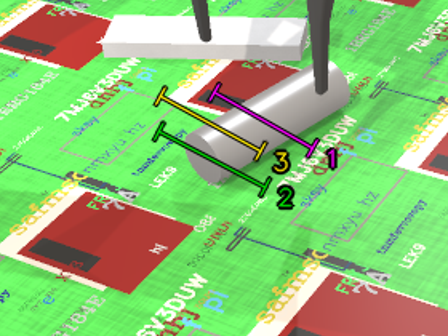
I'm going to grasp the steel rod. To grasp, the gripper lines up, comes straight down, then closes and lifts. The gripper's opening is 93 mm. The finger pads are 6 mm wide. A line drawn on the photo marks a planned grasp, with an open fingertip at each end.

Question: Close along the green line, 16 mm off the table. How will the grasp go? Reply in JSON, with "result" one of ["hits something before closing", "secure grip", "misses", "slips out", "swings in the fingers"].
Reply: {"result": "swings in the fingers"}
